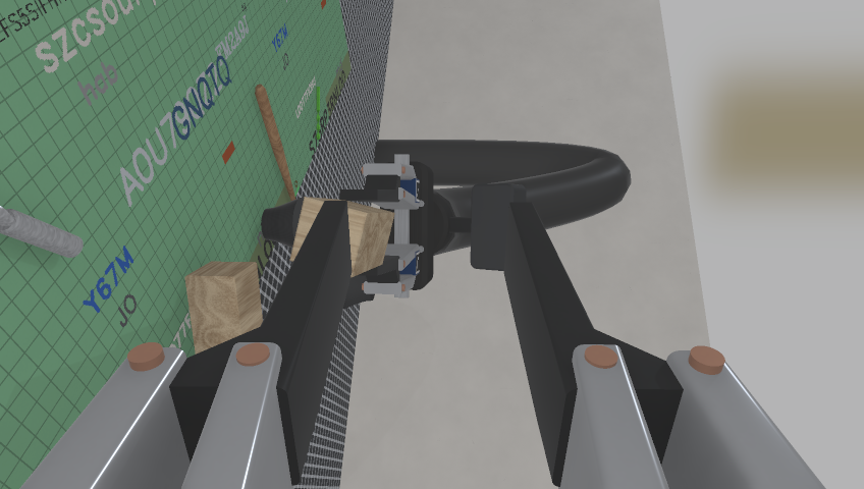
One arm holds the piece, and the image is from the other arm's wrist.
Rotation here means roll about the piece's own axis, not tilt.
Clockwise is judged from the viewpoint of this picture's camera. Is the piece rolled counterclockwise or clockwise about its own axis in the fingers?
clockwise

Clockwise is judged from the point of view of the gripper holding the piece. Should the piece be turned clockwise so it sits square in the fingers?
yes

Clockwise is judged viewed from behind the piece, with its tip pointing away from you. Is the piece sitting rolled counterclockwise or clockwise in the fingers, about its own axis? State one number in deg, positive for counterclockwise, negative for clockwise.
14

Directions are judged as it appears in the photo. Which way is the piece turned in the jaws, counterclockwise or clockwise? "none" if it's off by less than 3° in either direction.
clockwise
